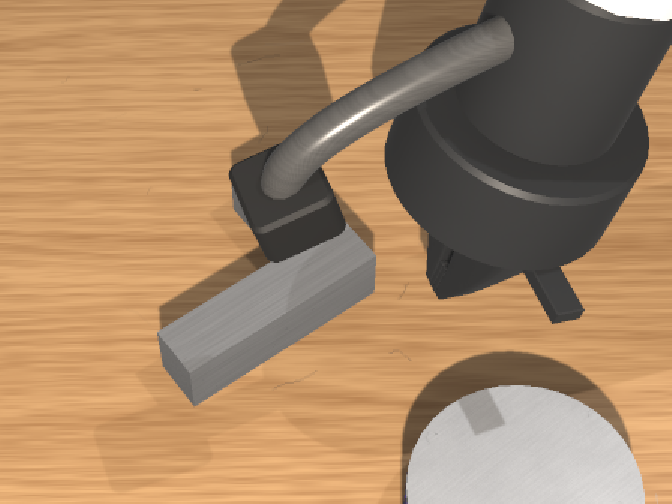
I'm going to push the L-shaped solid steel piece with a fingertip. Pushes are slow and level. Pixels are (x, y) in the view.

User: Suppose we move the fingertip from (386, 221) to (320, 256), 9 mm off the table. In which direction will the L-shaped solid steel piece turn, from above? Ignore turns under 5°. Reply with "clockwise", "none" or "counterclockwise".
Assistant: none

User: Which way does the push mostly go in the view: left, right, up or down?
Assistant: left
